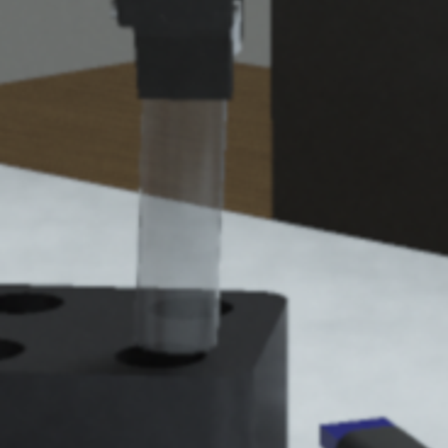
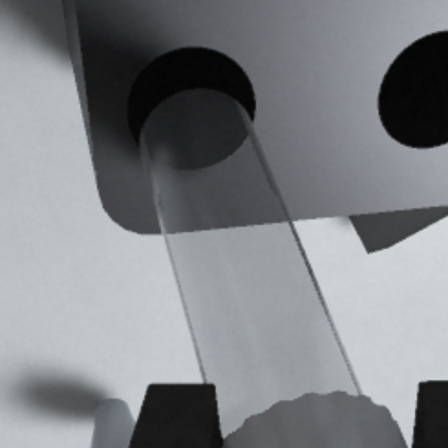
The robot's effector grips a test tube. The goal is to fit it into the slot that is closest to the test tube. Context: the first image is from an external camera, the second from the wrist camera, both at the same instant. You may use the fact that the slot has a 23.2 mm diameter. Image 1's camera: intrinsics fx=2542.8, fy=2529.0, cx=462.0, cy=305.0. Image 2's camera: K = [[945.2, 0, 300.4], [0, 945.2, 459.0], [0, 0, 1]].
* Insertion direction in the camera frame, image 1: [-0.01, 0.97, 0.26]
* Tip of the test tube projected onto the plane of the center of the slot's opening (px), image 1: [175, 355]
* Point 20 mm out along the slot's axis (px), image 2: [213, 171]
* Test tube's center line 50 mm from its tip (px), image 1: [182, 151]
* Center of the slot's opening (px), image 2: [192, 111]
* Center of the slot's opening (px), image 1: [160, 355]
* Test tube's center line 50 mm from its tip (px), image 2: [261, 328]
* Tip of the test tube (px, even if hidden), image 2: [196, 139]

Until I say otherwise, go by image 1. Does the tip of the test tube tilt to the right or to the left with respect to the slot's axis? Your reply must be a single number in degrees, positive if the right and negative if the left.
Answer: -3.0

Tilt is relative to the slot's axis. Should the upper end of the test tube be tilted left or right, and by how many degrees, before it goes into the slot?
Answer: Left, 3.0 degrees
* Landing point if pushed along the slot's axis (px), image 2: [193, 131]

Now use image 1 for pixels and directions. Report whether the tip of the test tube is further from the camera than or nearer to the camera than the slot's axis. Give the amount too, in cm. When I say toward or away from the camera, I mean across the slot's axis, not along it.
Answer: Nearer, 0.06 cm
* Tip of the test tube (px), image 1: [175, 344]

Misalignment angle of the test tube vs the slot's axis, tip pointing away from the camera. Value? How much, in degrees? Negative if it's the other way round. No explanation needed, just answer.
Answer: 0.0

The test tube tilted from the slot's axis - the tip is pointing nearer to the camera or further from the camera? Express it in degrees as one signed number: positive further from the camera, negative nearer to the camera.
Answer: 0.0
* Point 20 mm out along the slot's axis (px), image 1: [158, 279]
